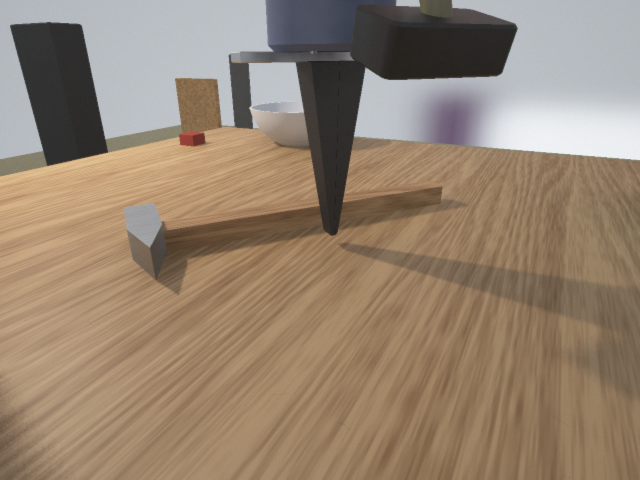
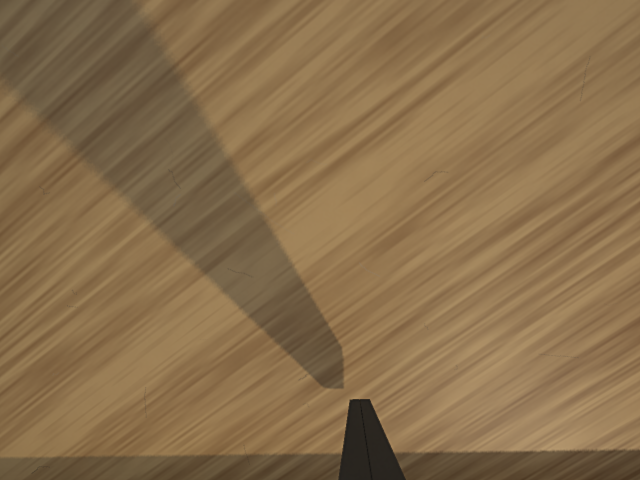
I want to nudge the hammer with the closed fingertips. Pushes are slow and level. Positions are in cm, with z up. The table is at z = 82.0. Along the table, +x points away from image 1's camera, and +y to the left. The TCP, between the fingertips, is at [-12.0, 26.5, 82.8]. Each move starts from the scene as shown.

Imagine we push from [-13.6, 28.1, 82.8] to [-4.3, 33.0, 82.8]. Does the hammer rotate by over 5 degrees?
Yes

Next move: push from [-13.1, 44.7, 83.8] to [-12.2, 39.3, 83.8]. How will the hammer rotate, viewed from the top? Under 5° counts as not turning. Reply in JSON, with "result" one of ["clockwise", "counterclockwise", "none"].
{"result": "none"}

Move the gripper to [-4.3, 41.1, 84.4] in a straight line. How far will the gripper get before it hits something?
About 3.9 cm

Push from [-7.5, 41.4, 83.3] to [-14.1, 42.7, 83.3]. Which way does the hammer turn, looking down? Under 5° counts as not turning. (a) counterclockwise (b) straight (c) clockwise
a

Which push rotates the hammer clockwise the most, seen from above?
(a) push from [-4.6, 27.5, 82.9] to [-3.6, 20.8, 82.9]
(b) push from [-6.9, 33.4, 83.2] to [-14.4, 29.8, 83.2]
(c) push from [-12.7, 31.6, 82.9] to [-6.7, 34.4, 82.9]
(b)

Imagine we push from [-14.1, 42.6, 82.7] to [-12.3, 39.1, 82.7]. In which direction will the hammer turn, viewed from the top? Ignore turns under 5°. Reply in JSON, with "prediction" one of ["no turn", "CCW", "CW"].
{"prediction": "no turn"}

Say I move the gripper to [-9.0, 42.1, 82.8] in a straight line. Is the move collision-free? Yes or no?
No

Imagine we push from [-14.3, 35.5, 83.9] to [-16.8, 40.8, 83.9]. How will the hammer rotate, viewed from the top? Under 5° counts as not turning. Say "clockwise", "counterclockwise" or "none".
clockwise
